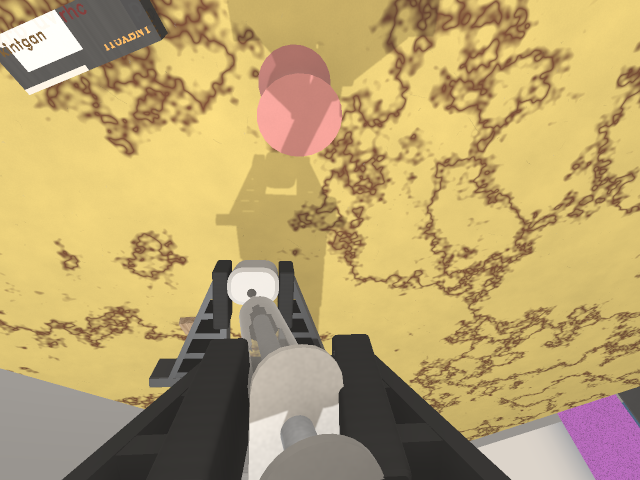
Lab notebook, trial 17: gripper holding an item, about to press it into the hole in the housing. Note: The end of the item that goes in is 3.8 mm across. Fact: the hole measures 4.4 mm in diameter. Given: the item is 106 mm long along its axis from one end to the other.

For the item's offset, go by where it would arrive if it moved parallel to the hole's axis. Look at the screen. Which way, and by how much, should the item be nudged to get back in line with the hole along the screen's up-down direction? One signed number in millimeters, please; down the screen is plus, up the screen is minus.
+3.0 mm
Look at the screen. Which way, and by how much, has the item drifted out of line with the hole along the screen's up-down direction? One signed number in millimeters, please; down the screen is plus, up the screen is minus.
-3.0 mm
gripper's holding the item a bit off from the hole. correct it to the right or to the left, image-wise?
to the left
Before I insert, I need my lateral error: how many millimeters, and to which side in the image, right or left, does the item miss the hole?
2.4 mm, right
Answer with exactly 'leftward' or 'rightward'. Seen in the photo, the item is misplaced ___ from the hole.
rightward
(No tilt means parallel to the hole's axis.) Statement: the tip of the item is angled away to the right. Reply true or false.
false
